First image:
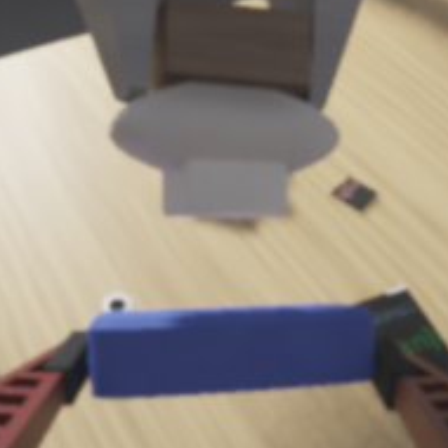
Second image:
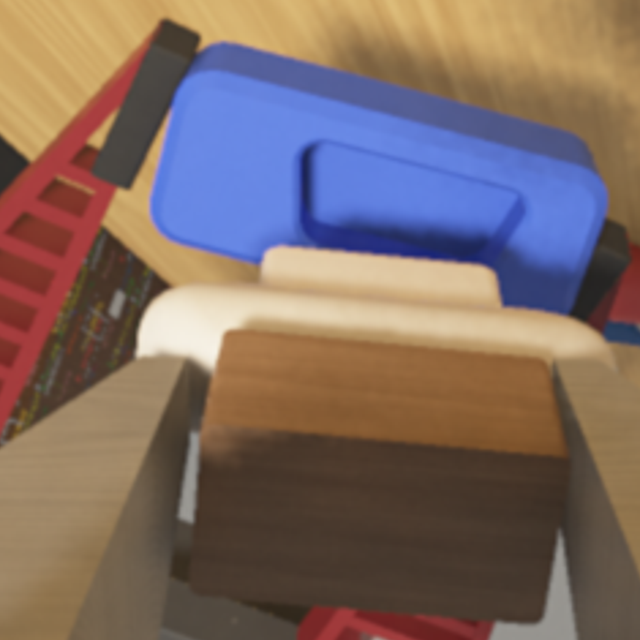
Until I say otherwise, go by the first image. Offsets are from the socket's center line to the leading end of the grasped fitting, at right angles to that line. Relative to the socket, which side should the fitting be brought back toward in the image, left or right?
Right

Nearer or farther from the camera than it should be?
nearer

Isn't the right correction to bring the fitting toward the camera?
No

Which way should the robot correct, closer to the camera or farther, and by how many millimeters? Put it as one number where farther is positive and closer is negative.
+2.8 mm
